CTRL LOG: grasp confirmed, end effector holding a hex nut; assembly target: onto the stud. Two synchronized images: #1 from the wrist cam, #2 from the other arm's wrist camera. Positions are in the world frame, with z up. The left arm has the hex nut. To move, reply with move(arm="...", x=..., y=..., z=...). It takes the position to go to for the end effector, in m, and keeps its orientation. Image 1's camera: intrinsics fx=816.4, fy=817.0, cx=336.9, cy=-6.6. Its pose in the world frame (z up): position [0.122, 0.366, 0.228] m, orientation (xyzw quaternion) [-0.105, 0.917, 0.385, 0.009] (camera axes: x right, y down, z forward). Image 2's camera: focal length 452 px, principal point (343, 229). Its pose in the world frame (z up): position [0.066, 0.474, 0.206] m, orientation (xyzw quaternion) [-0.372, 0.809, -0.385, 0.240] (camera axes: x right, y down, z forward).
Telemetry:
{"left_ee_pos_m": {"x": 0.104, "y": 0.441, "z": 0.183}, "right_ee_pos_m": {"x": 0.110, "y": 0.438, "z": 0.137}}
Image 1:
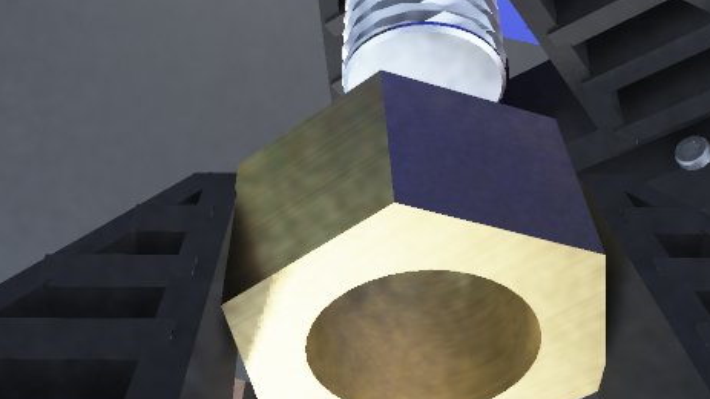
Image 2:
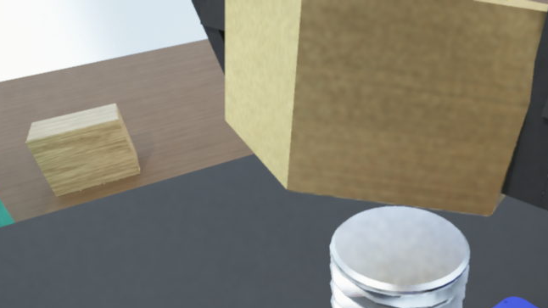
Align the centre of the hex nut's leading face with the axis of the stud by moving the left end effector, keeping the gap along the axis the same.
move(arm="left", x=0.102, y=0.438, z=0.183)
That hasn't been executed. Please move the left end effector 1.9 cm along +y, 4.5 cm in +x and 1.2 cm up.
move(arm="left", x=0.149, y=0.460, z=0.195)
